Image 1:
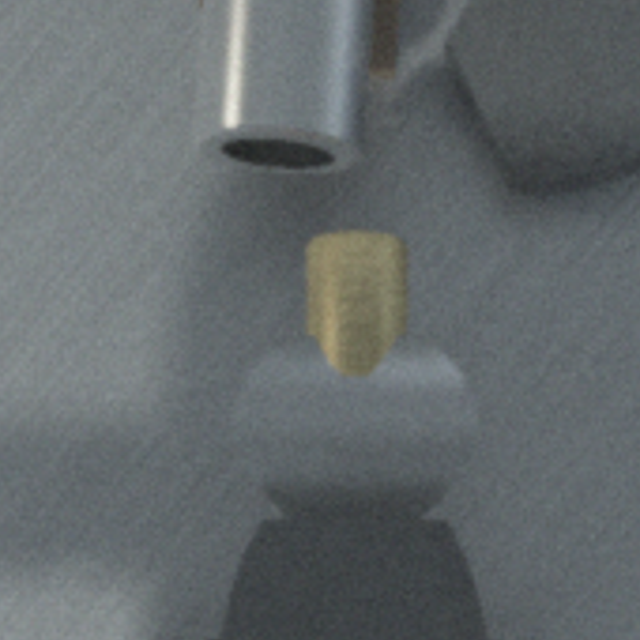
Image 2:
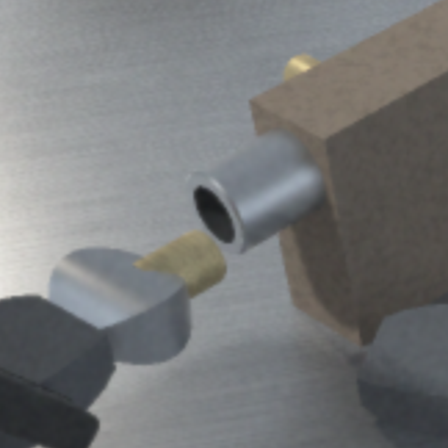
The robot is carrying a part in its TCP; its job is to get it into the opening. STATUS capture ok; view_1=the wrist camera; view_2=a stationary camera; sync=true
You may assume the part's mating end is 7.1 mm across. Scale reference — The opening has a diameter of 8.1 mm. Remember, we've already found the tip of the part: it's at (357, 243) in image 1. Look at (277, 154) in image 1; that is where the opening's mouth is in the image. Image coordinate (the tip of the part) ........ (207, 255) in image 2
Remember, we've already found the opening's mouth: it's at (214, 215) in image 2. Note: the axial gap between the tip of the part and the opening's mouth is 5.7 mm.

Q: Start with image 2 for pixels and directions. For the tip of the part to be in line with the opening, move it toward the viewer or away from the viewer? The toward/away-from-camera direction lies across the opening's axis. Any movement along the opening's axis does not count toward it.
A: Away
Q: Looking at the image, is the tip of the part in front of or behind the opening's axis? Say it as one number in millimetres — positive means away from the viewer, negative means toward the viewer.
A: -4.7
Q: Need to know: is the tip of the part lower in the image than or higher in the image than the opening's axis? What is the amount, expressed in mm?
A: 3.8 mm lower
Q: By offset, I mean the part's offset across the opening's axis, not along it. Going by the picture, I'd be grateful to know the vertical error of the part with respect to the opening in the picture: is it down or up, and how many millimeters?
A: Down, 3.8 mm
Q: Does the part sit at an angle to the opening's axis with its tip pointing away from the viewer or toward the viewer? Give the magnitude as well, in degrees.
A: 5 deg away
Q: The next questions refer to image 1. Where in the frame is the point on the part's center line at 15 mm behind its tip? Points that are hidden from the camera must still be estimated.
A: (355, 457)
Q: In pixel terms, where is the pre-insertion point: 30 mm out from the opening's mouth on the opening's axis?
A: (246, 582)
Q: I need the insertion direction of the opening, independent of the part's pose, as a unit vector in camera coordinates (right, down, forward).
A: [0.08, -0.99, -0.08]
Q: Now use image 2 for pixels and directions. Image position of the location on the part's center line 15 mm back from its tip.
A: (108, 312)
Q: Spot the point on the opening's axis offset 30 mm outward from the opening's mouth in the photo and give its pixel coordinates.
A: (7, 331)
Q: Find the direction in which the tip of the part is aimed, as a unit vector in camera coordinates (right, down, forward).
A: [0.62, -0.50, 0.60]
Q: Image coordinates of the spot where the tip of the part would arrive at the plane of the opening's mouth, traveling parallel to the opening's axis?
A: (244, 234)
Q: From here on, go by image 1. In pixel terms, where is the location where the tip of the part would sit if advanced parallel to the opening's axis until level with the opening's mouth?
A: (364, 161)
